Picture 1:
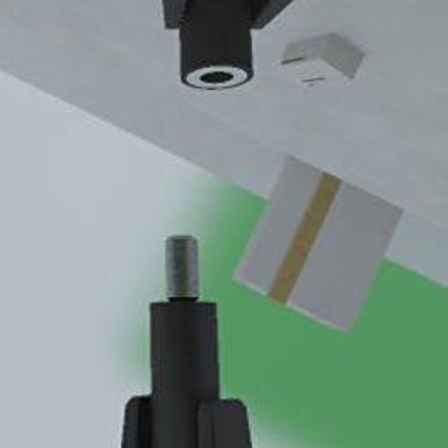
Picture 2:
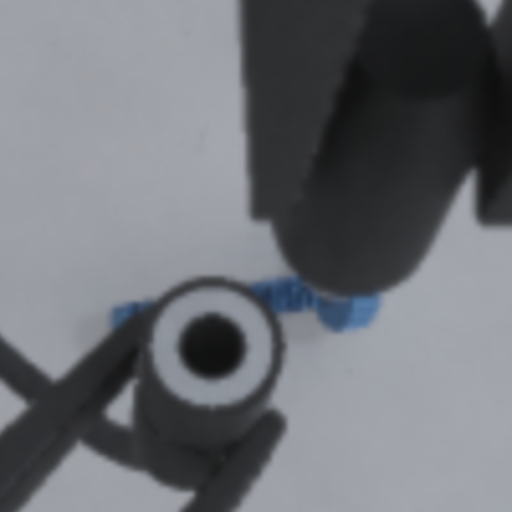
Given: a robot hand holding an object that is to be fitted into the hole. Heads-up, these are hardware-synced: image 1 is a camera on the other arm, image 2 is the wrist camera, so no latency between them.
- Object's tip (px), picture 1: [181, 236]
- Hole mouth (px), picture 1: [216, 77]
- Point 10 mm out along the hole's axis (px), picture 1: [218, 133]
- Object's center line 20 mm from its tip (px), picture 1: [184, 359]
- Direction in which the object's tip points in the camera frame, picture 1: [0.00, -0.97, 0.25]
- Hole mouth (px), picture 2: [212, 347]
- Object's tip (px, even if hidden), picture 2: [335, 266]
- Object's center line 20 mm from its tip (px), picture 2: [370, 172]
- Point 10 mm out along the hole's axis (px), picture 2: [220, 313]
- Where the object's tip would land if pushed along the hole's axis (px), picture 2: [295, 363]
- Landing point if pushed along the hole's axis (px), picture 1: [177, 84]

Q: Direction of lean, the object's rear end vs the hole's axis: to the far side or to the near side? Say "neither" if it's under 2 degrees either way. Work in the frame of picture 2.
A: neither

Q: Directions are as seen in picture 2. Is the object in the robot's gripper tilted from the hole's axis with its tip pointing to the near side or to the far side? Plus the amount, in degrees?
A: 1 degree to the far side

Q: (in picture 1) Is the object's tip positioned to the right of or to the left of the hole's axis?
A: Left

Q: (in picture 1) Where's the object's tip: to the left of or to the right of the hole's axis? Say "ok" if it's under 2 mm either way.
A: Left
